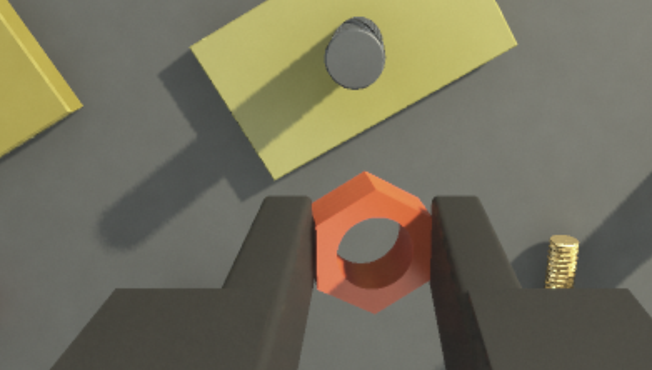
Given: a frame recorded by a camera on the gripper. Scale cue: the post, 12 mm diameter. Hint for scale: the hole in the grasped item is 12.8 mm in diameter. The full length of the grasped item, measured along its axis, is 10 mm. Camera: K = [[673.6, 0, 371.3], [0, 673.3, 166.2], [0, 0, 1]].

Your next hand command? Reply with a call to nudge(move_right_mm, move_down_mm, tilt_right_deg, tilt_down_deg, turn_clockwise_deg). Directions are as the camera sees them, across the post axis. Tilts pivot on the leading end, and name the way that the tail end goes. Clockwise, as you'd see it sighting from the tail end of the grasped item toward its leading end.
nudge(-1.9, -27.9, -11, -1, 0)
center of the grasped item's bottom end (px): (364, 230)
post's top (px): (354, 59)
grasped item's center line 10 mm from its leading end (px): (375, 253)
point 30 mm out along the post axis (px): (349, 84)

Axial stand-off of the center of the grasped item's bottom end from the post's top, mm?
Can't tell exactly when looking along the axis: roughly 10 to 24 mm. A look from the side would settle it.
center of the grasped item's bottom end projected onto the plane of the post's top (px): (365, 197)
